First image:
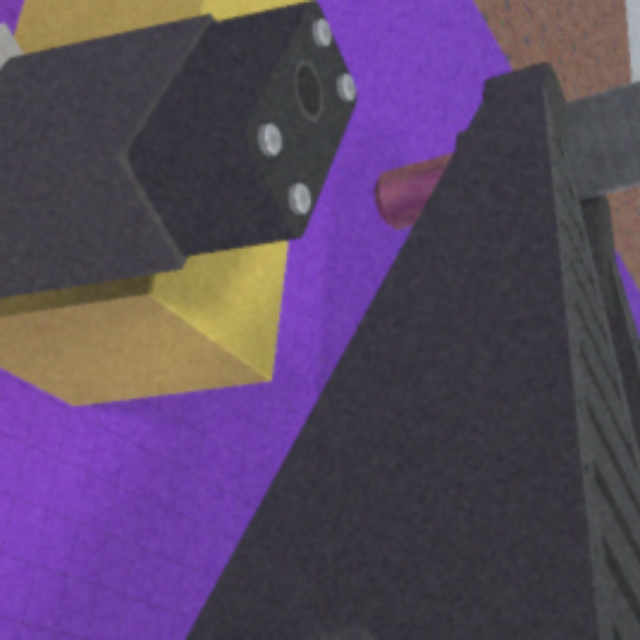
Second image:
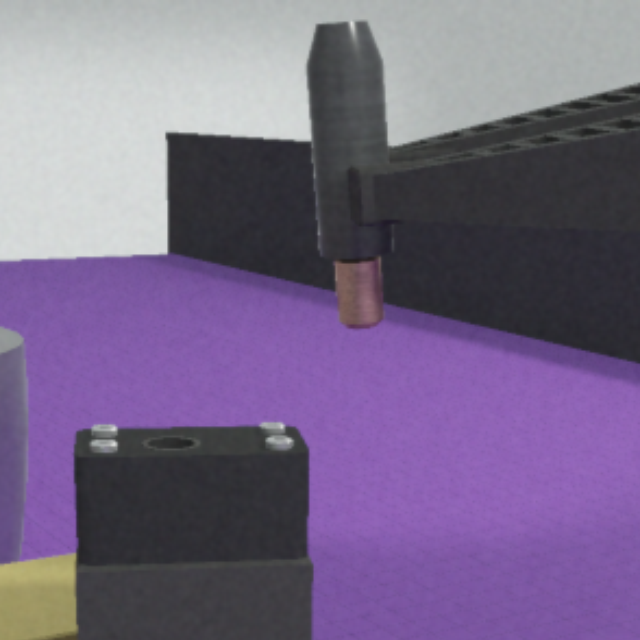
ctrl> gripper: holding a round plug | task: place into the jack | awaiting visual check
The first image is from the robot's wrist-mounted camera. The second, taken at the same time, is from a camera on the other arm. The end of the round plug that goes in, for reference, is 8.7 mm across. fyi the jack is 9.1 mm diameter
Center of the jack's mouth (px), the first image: (308, 90)
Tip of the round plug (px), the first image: (382, 203)
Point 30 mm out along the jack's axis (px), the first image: (469, 58)
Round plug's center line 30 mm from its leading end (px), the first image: (580, 149)
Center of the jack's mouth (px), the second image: (171, 443)
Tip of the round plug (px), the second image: (361, 325)
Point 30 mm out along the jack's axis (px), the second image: (168, 285)
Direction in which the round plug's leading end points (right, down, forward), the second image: [0.06, 0.93, 0.35]
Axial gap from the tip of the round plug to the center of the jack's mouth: 22.4 mm
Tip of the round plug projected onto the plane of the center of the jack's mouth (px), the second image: (359, 440)
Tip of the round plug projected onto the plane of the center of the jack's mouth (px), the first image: (245, 226)
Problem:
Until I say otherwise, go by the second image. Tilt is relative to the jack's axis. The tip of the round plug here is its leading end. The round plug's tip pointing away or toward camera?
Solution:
away
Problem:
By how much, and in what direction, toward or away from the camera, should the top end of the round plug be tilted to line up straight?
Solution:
3° away from the camera
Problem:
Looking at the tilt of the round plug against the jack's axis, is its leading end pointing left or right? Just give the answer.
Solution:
Right
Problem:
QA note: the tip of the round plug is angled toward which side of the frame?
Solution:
Right
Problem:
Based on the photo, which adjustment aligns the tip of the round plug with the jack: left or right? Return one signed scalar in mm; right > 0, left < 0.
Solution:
-36.2
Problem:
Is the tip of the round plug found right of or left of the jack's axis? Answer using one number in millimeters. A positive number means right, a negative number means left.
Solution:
36.2
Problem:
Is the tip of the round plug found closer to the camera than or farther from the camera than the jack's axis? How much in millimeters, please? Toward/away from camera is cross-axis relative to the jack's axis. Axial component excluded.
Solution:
Farther, 3.7 mm
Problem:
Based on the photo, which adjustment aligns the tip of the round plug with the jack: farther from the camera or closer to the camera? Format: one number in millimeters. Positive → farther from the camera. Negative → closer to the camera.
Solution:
-3.7
